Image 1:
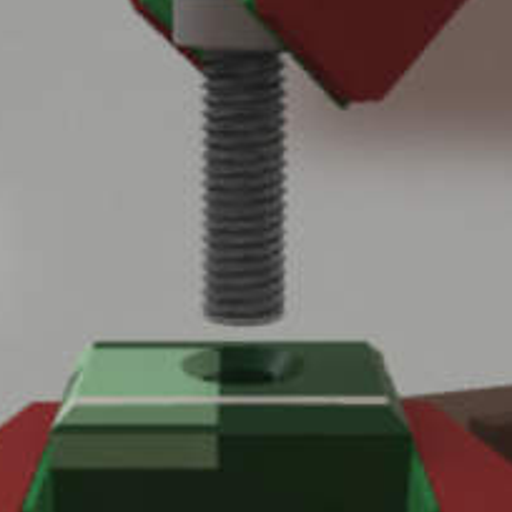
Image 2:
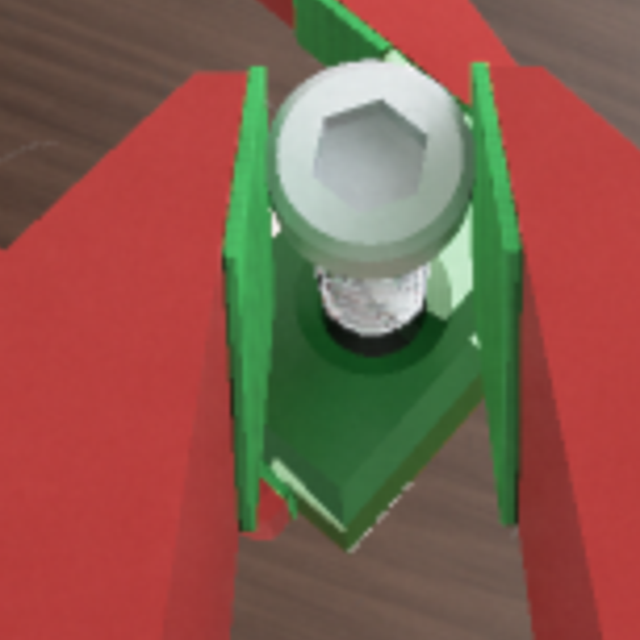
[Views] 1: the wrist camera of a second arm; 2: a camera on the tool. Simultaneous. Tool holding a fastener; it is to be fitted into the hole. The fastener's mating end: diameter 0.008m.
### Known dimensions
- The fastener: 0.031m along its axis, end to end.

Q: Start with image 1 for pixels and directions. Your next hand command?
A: It's lined up and straight, so guide it straight in.
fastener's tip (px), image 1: [243, 315]
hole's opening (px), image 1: [243, 364]
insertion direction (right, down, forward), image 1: [0.00, 0.92, 0.40]
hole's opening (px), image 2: [373, 298]
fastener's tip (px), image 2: [372, 282]
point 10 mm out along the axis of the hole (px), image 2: [372, 265]
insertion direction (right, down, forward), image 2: [-0.01, 0.29, 0.96]
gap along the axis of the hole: 4.9 mm
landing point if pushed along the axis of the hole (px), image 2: [373, 298]
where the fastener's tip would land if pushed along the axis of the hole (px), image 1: [243, 364]
